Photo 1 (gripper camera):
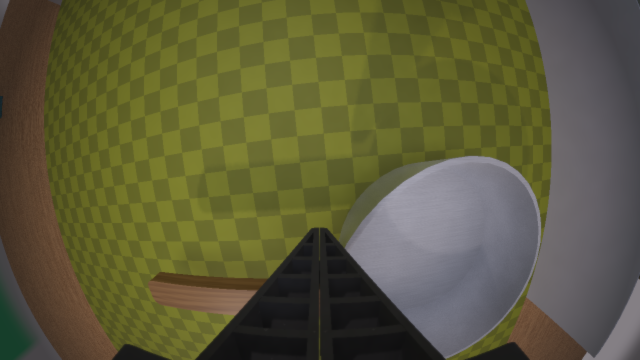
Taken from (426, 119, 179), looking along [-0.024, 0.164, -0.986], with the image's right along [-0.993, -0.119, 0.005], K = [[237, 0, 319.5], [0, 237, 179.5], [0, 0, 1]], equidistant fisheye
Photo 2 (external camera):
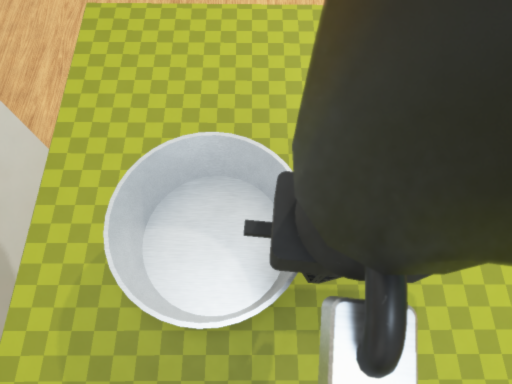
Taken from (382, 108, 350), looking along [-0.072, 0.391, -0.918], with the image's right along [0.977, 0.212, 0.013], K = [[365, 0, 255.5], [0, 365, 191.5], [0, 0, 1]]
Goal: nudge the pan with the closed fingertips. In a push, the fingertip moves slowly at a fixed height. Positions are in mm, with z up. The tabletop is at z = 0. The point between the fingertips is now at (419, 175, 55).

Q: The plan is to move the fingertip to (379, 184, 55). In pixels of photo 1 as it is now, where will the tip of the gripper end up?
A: (382, 261)

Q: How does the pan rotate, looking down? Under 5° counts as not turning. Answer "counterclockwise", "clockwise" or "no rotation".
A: no rotation
